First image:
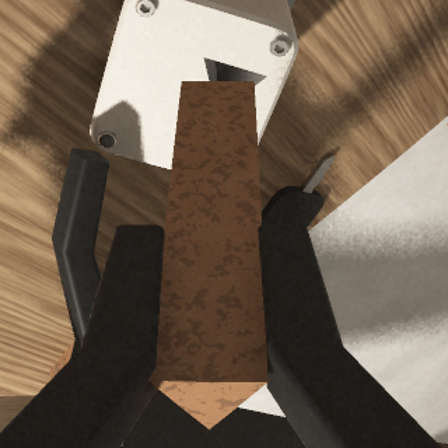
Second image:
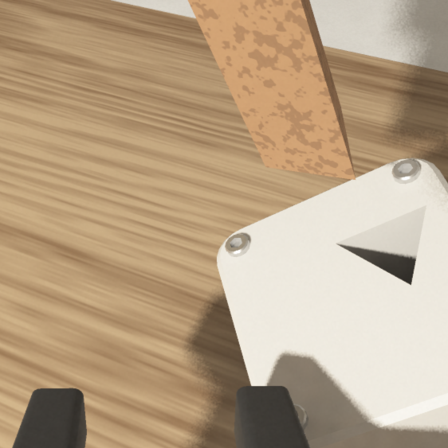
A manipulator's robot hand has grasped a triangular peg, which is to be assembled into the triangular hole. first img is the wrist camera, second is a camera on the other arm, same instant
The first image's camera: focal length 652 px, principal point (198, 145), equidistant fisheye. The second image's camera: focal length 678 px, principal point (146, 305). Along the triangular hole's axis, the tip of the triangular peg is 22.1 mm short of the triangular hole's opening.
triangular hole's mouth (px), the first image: (229, 83)
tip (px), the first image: (218, 98)
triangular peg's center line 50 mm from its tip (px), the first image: (212, 267)
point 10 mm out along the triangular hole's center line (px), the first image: (230, 102)
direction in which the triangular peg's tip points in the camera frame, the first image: [0.04, -0.61, 0.79]
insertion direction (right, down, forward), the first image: [0.02, -0.55, 0.83]
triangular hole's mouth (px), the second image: (389, 243)
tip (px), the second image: (319, 150)
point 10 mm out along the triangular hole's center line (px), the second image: (379, 209)
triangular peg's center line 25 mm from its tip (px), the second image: (278, 33)
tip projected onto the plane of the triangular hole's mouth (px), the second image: (349, 230)
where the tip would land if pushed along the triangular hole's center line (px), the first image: (217, 55)
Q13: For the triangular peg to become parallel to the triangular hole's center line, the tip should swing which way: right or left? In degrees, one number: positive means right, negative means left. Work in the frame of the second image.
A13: 1
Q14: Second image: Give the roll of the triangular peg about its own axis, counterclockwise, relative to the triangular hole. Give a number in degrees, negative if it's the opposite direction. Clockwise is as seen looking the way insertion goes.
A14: 19
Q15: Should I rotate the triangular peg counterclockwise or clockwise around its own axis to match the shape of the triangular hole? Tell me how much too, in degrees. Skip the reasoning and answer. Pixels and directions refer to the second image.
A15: clockwise, 19 degrees
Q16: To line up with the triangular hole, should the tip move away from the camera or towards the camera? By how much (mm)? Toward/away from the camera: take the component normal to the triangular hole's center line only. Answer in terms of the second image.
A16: towards, 6 mm
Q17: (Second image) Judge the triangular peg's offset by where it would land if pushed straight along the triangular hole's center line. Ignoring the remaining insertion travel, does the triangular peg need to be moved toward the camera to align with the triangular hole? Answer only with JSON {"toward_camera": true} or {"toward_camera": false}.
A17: {"toward_camera": true}
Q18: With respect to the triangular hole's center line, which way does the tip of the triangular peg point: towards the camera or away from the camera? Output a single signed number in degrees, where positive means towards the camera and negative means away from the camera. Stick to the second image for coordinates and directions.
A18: -4
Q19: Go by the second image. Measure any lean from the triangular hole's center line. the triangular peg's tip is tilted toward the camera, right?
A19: no
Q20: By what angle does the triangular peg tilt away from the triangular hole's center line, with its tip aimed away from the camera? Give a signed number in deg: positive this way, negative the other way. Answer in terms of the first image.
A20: -4
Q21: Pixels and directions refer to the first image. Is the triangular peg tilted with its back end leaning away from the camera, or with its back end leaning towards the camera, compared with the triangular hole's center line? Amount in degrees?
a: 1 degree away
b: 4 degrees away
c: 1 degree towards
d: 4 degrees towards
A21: b
